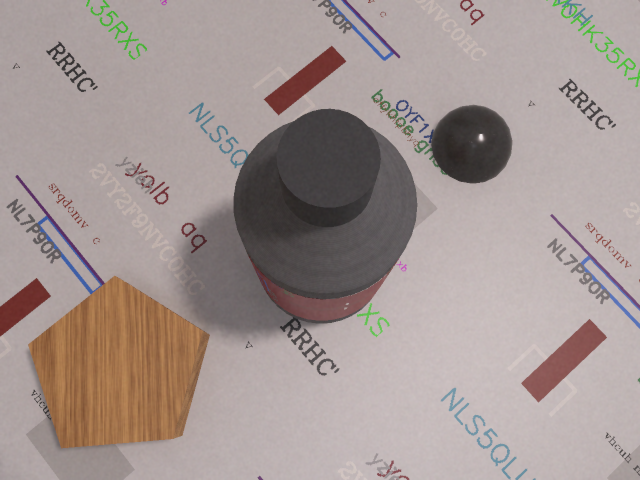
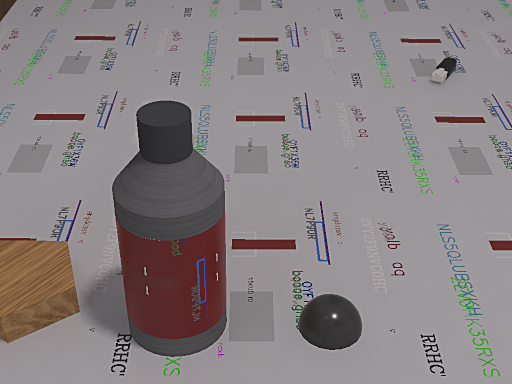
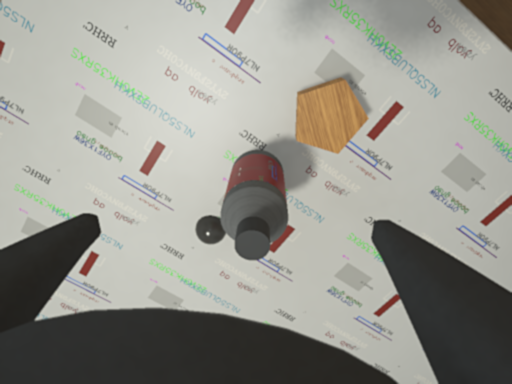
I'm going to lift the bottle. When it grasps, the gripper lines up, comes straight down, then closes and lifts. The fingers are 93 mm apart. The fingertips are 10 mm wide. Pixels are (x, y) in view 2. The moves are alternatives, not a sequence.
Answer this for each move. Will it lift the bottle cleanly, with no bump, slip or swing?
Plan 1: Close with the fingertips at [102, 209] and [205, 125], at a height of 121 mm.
Yes
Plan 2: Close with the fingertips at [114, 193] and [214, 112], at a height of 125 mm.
Yes
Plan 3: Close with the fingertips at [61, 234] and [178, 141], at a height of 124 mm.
No
